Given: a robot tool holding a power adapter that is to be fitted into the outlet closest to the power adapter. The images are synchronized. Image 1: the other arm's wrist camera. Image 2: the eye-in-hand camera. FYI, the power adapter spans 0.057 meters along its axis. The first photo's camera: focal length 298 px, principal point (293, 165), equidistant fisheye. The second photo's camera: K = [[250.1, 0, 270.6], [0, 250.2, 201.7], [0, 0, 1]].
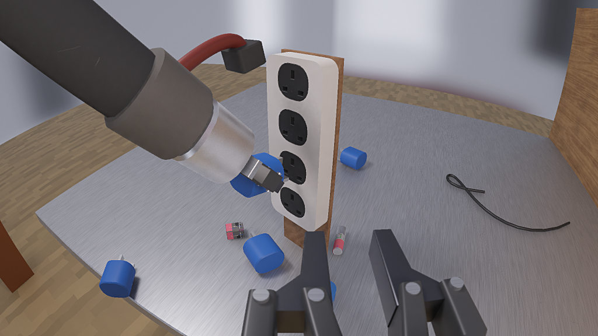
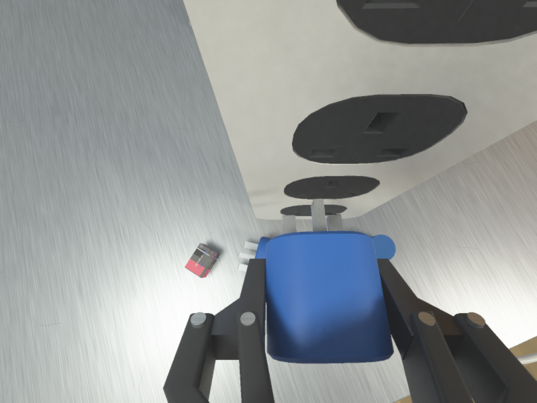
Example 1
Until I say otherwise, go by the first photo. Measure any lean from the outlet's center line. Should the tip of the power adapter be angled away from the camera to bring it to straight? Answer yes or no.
no

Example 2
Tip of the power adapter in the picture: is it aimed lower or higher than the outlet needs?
lower

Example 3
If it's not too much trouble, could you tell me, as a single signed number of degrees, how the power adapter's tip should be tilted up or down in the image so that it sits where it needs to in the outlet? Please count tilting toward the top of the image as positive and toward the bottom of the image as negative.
+7.1°

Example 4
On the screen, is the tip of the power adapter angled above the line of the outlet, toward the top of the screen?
No

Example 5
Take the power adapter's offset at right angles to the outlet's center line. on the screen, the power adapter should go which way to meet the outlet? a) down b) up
a

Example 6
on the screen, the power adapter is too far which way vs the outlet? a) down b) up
b

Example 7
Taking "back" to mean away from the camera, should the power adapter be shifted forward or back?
forward

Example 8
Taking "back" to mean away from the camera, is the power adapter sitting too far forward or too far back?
too far back

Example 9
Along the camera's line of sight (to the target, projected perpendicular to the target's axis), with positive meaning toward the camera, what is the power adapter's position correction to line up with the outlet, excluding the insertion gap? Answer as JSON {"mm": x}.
{"mm": 5}
